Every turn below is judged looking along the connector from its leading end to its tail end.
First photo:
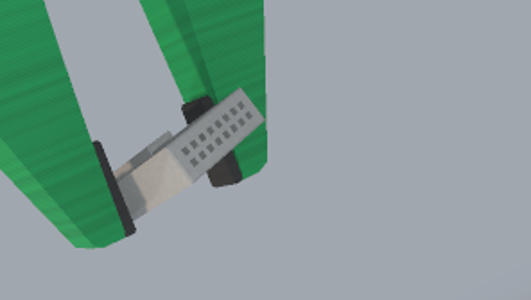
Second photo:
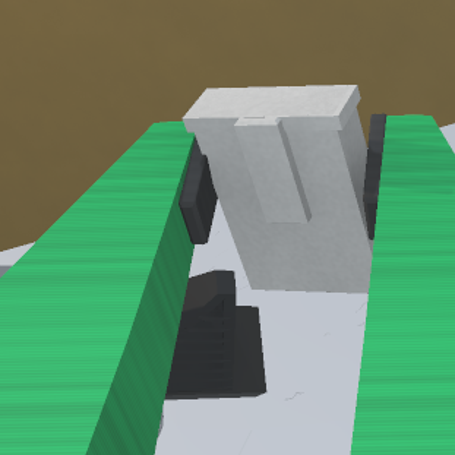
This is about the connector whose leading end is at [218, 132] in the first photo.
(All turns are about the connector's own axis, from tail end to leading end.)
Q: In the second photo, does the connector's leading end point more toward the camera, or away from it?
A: away
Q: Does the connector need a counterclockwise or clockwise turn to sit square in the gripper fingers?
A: clockwise
